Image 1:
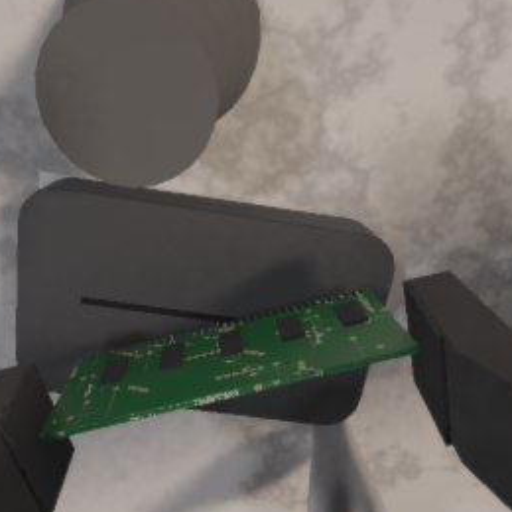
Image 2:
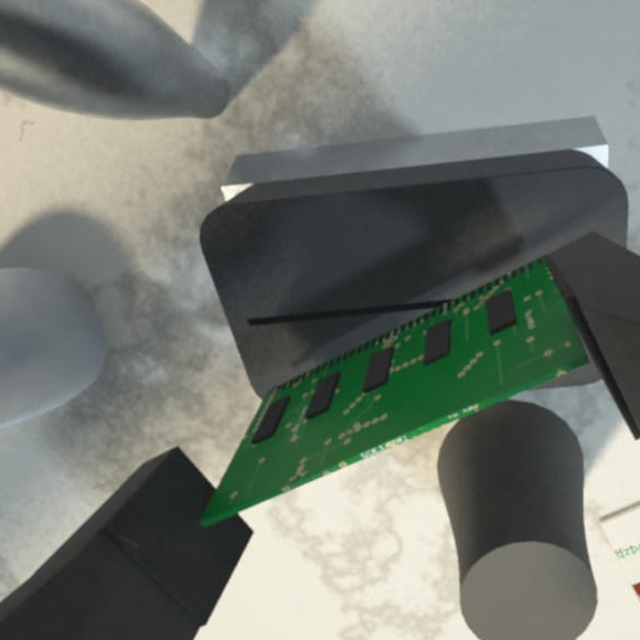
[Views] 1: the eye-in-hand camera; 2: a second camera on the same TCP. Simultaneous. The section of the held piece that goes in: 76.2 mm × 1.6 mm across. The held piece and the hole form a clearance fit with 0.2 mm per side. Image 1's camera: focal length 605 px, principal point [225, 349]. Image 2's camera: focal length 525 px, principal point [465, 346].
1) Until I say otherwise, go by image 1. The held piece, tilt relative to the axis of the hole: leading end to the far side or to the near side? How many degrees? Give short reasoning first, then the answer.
If it were straight, the held piece would be seen about 21° from end-on
It's seen about 19° from end-on
Its tail end leans 21 - 19 = 2° to the near side, so its leading end points to the far side
Final answer: 2 degrees to the far side

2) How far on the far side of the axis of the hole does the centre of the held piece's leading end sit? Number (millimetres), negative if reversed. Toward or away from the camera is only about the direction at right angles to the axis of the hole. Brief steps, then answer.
Image 1: leading end at [221, 326], hole at [222, 319]
Image 2: leading end at [399, 329], hole at [399, 307]
Let g be the gap along the axis, d the offset away from image 1's camera, and s the offset to the right in image 1
s ≈ -0.3 mm
In image 1 it looks 1.8 mm out along the axis: 0.35 g + 0.94 d = 1.8
In image 2 it looks 4.9 mm out along the axis: 0.44 g - 0.77 d + 0.46 s = 4.9
Solving: g = 9.0 mm, d = -1.4 mm
Final answer: -1.4

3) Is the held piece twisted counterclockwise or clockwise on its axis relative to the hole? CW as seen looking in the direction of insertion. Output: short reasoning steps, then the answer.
Across its leading end, its midline runs from [86, 359] to [360, 292]
Matched to the hole, that would run from [78, 307] to [358, 344]
So it's rolled about 23° counterclockwise
Final answer: counterclockwise

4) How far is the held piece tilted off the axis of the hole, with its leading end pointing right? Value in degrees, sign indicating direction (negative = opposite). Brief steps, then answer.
Leading end at [221, 326]
30 mm back along its center line: [224, 372]
If it were straight, that would be at [223, 376]
The difference has a component of 1.8 px right
At about 4.72 px/mm, that's 1.8 / 4.72 = 0.4 mm
Its tail end leans asin(0.4 / 30) = 1° that way, so its leading end points left
Final answer: -1
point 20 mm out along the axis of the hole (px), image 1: [223, 348]
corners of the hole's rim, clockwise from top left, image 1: [85, 297], [355, 333], [354, 340], [85, 304]
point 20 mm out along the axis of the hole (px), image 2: [390, 348]
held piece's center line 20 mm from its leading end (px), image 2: [389, 378]
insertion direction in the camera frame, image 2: [-0.01, -0.50, 0.87]
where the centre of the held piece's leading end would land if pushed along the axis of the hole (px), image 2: [402, 312]
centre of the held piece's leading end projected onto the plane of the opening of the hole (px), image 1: [221, 314]
